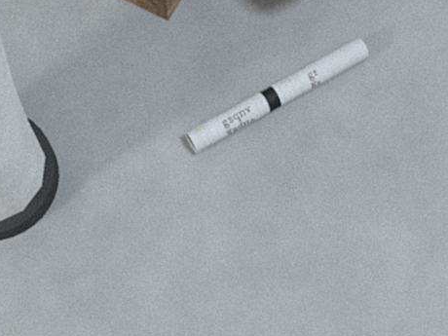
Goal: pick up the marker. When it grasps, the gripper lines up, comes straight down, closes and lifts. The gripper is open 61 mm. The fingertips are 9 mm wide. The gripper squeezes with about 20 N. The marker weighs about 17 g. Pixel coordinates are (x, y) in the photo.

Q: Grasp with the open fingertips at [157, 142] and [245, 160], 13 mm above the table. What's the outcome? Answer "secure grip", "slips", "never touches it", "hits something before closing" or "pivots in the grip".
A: slips
